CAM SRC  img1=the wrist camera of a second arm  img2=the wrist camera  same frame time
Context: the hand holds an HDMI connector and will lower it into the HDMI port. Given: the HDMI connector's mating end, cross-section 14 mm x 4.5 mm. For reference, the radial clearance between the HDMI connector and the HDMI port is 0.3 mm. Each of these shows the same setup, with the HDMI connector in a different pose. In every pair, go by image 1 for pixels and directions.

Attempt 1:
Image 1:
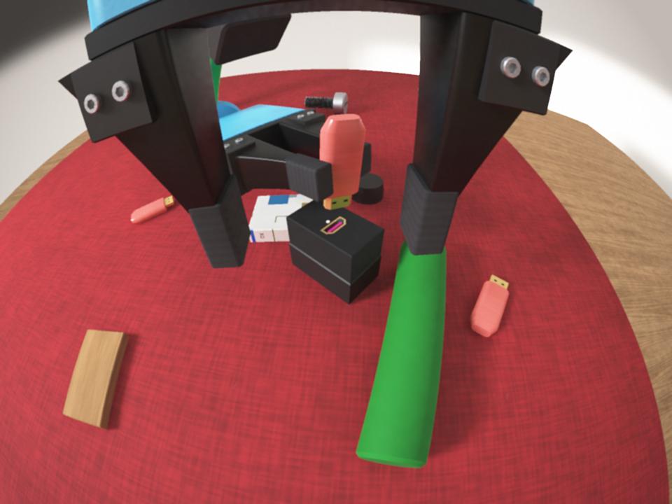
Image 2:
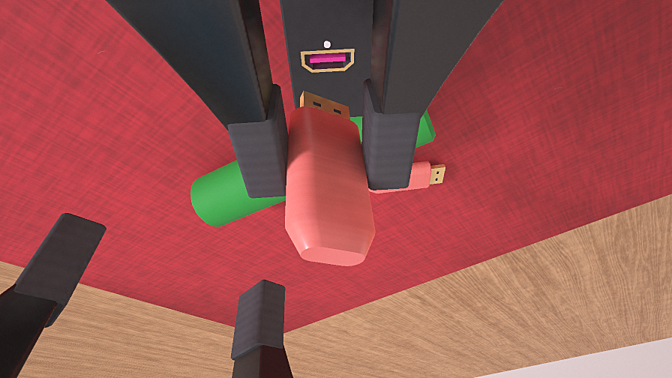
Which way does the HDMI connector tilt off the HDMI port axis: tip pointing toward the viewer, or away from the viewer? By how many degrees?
2.7° away
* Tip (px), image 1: [337, 205]
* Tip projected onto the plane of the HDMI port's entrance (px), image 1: [337, 231]

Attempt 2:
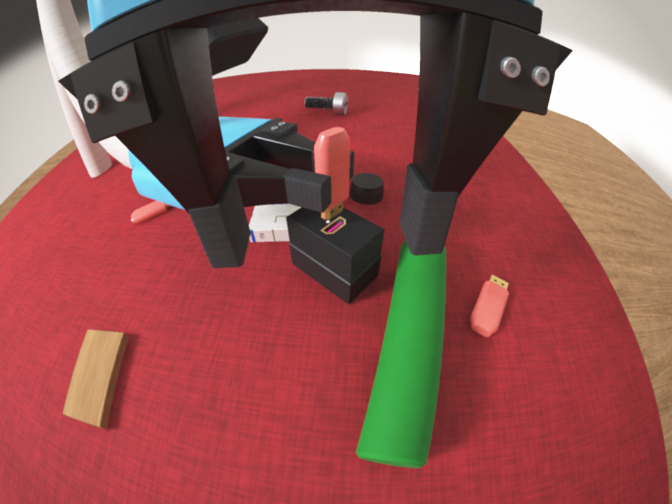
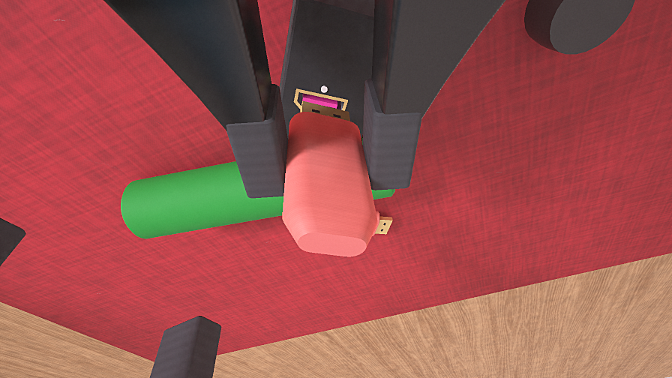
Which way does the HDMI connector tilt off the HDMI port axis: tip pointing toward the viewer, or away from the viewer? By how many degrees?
0.0°
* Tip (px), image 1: [333, 213]
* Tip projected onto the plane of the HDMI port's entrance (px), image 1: [333, 224]
